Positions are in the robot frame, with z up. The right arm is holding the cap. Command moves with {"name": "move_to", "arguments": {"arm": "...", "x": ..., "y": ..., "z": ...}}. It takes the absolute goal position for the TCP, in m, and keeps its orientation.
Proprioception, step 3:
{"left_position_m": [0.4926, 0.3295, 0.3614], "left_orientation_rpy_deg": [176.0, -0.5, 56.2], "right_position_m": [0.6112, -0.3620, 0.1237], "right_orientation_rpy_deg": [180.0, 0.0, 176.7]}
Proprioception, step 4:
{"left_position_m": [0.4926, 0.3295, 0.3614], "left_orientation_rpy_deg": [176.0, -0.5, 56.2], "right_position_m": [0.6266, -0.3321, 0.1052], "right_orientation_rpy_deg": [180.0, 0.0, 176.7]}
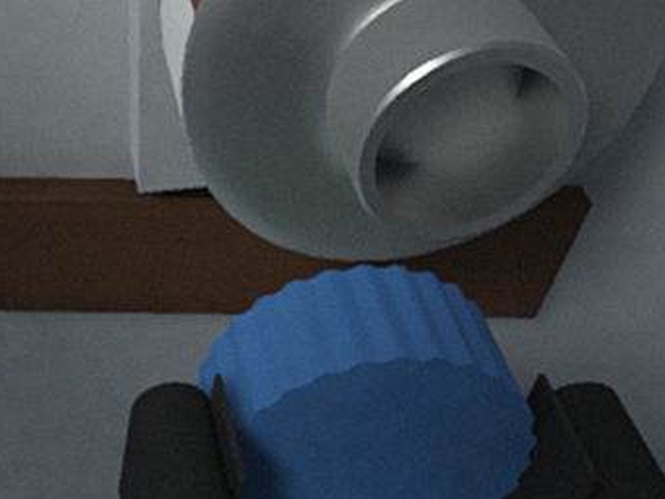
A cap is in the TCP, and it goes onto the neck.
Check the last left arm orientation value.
[176.0, -0.5, 56.2]

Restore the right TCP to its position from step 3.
{"name": "move_to", "arguments": {"arm": "right", "x": 0.6112, "y": -0.3620, "z": 0.1237}}

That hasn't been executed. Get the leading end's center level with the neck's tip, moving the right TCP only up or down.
{"name": "move_to", "arguments": {"arm": "right", "x": 0.6266, "y": -0.3321, "z": 0.0796}}

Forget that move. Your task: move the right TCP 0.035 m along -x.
{"name": "move_to", "arguments": {"arm": "right", "x": 0.5916, "y": -0.3321, "z": 0.1052}}
